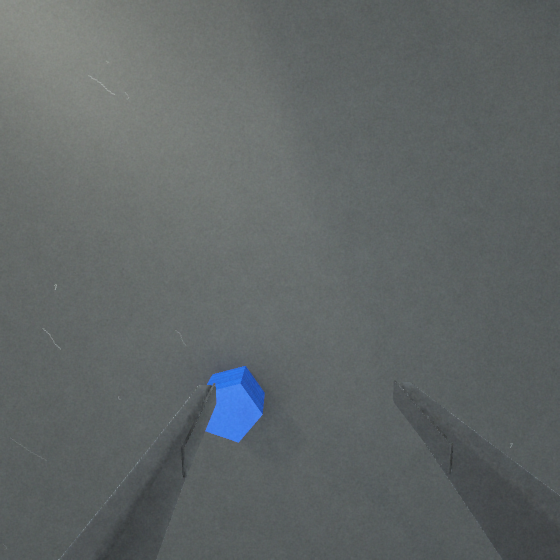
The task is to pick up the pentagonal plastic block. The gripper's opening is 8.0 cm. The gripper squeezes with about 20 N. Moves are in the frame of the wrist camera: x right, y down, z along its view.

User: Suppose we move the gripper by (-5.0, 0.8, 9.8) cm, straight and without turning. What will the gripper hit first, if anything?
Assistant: The table
